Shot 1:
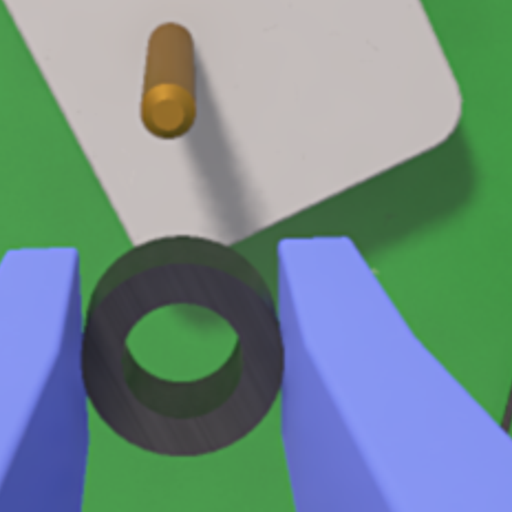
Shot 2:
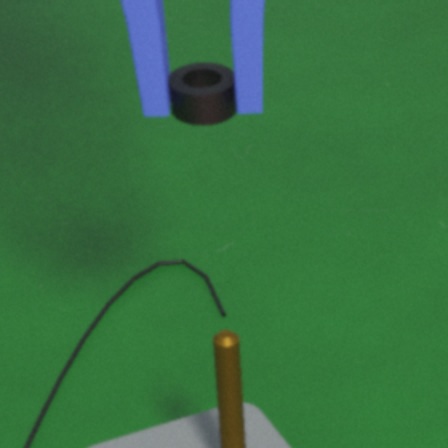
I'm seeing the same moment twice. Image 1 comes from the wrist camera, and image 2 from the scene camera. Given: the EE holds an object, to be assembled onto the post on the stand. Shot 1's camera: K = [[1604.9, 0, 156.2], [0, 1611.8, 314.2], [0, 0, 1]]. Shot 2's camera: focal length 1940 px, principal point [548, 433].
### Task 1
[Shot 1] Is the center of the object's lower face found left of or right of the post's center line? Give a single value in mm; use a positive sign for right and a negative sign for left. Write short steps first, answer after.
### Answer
Leading end at [181, 327], post at [167, 114]
Gap along the axis ≈ 77.8 mm
Pushed straight on, it lands at [181, 147]
Its miss has a component of 14.1 px right
Scale that way ≈ 6.74 px/mm
Offset = 14.1 / 6.74 = 2.1 mm
So: 2.1

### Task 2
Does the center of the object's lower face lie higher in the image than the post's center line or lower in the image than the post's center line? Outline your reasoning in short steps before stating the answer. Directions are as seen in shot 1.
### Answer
Leading end at [181, 327], post at [167, 114]
Gap along the axis ≈ 77.8 mm
Pushed straight on, it lands at [181, 147]
Its miss has a component of 32.6 px down in the image
Scale that way ≈ 6.63 px/mm
Offset = 32.6 / 6.63 = 4.9 mm
So: Lower
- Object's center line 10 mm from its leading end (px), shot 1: [182, 360]
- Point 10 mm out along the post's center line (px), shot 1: [167, 130]
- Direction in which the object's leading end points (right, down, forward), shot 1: [0.00, -0.31, 0.95]
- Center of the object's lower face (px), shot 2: [204, 109]
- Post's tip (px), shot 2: [225, 334]
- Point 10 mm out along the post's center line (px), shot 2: [223, 308]
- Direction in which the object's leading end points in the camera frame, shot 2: [-0.03, 0.78, 0.63]
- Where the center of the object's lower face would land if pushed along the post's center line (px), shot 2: [219, 325]
